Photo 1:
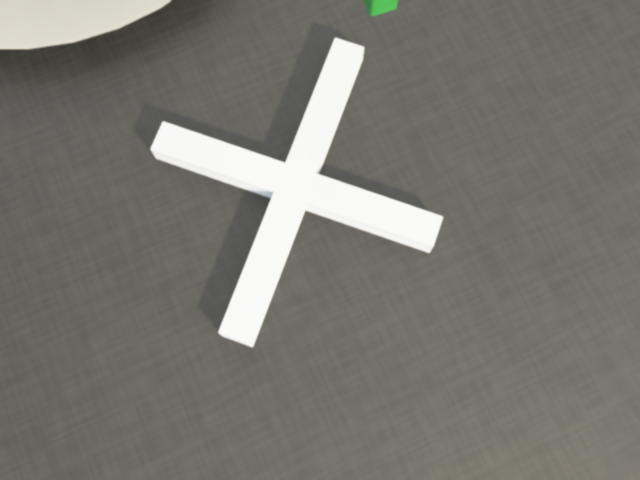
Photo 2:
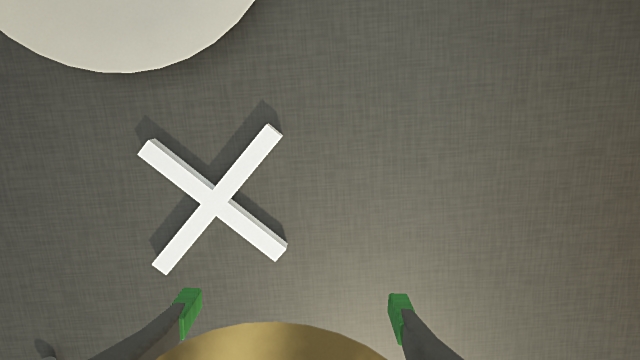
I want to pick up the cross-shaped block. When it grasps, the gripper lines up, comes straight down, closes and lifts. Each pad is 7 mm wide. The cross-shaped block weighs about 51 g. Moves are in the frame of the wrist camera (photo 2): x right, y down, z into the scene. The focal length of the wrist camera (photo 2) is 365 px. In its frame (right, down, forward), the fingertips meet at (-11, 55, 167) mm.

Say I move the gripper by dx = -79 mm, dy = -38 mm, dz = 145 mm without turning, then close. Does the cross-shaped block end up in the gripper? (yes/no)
yes

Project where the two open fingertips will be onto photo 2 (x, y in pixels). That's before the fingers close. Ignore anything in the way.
(164, 198) and (263, 201)
